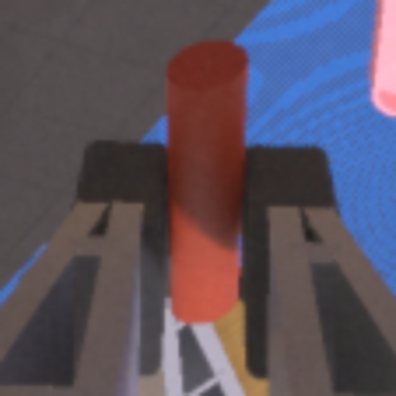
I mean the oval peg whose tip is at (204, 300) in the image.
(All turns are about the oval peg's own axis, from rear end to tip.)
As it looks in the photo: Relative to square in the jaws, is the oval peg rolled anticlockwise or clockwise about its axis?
Anticlockwise
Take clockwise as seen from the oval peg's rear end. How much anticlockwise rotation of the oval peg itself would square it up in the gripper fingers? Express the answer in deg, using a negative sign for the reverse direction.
-17
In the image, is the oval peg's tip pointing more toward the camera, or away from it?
Away
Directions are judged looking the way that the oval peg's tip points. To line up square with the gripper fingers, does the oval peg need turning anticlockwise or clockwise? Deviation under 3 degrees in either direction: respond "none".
Clockwise
